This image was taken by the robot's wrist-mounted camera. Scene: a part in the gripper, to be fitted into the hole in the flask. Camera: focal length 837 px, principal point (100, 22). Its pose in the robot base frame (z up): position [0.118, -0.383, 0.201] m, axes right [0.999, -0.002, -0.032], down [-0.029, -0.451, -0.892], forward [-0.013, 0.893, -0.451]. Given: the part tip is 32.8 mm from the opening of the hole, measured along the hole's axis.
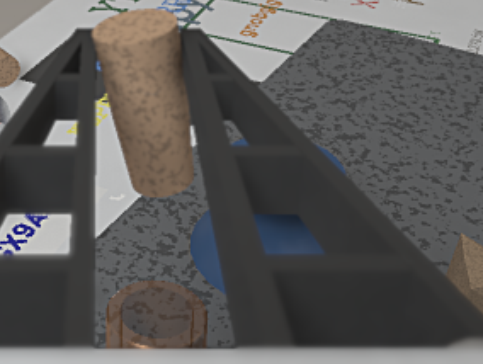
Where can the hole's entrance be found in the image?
(156, 312)

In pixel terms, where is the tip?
(162, 178)

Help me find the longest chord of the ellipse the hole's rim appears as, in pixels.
74

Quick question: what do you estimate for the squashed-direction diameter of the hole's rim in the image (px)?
50

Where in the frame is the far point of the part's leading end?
(163, 161)

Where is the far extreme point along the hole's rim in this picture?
(157, 287)

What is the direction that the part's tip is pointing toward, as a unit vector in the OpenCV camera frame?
[0.18, 0.91, 0.37]

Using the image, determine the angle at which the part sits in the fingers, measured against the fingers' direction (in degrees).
89

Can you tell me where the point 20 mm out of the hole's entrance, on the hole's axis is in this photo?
(159, 232)

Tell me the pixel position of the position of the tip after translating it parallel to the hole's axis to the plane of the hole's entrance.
(158, 312)

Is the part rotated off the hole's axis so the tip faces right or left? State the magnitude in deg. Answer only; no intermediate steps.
10° right

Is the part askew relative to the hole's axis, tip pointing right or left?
right

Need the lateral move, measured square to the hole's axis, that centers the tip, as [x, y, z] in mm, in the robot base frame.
[-0.3, 0.0, 0.0]

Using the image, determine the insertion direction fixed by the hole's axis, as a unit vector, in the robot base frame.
[-0.03, -0.09, -1.00]
